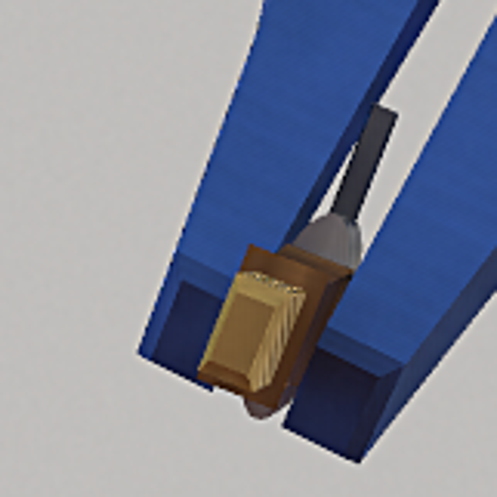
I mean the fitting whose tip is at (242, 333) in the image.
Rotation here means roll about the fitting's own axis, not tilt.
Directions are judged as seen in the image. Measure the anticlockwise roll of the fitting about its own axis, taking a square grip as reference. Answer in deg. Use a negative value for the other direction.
4.6
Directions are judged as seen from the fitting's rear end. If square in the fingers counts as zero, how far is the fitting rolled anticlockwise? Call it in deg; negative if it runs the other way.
-4.6
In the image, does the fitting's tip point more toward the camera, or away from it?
Toward
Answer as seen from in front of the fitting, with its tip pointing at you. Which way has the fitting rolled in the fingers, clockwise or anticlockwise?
Anticlockwise
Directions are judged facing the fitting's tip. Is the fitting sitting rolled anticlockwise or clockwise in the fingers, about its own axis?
Anticlockwise
